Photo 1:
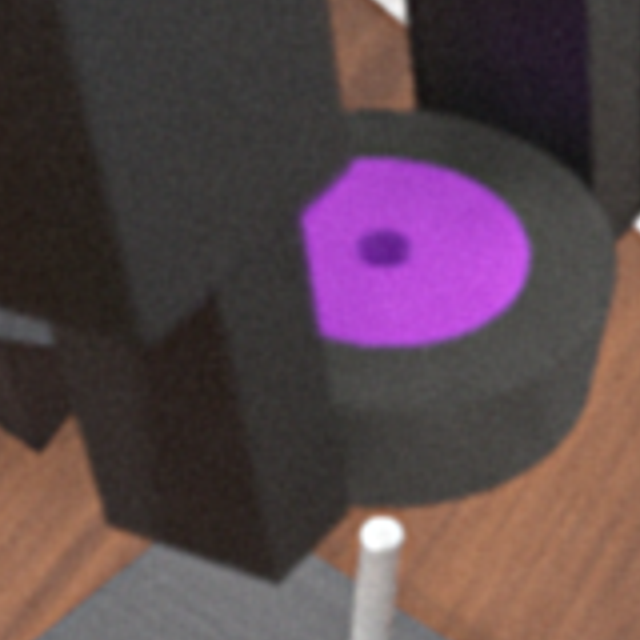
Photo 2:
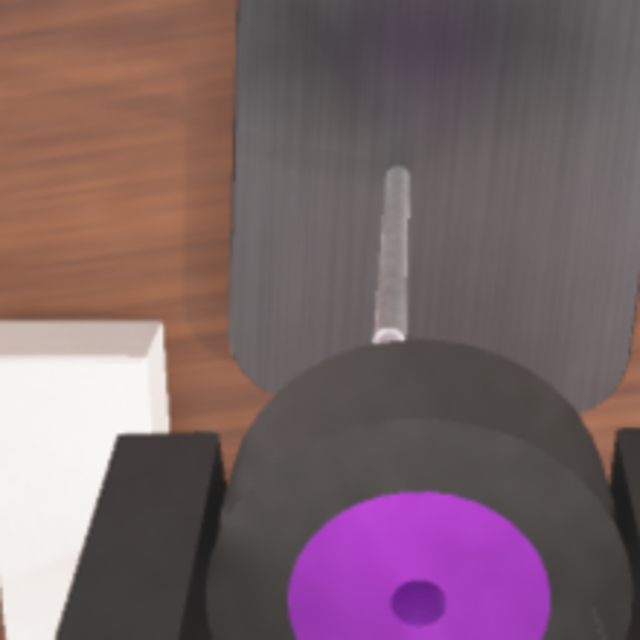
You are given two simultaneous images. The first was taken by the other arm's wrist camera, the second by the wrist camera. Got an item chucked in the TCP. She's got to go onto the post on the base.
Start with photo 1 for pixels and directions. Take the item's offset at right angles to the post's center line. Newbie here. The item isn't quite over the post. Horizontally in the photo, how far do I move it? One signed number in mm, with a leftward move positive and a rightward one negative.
-2.3 mm
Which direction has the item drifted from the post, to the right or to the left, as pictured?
It has drifted to the left.
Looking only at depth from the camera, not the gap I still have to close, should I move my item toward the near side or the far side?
Toward the far side.
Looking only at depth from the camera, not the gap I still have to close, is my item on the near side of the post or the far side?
It's on the near side.
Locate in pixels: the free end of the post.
[383, 531]
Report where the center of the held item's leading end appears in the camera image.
[373, 360]
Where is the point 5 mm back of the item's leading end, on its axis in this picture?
[378, 305]
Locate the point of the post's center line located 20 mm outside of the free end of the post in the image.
[406, 338]
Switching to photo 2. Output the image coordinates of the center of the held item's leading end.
[417, 498]
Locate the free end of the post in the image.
[389, 343]
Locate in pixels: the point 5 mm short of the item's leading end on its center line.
[418, 548]
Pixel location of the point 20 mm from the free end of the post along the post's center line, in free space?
[381, 494]
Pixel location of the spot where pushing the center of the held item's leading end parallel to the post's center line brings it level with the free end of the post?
[418, 350]
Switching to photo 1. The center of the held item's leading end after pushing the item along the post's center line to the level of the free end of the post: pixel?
[354, 548]
